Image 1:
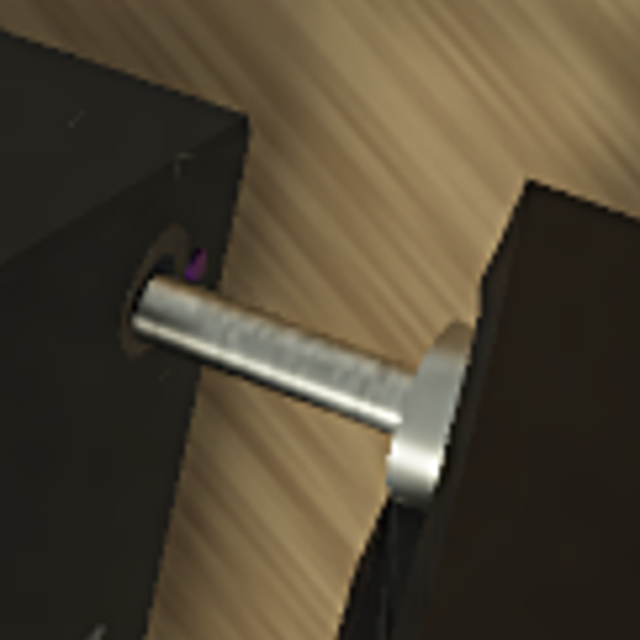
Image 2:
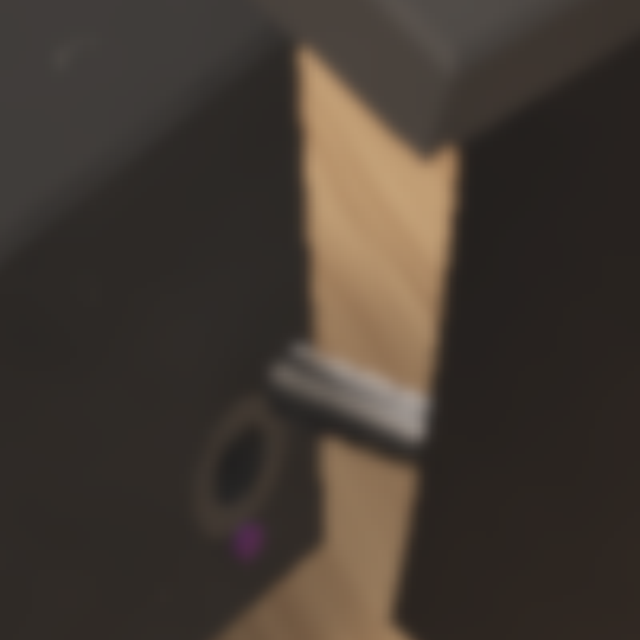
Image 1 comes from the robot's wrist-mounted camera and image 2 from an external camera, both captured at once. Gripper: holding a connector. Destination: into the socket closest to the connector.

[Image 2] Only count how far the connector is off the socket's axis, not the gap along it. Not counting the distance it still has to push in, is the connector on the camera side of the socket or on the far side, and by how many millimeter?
On the camera side, 2.6 mm.

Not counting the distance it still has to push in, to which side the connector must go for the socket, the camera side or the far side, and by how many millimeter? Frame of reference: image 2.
To the far side, 2.6 mm.

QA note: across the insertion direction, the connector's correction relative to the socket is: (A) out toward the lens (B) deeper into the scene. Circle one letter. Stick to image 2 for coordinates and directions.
B

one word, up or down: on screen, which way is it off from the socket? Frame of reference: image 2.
up

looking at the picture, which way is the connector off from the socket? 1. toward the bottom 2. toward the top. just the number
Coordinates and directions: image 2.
2

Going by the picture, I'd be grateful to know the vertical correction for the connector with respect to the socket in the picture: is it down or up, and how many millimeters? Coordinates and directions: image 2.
Down, 5.1 mm
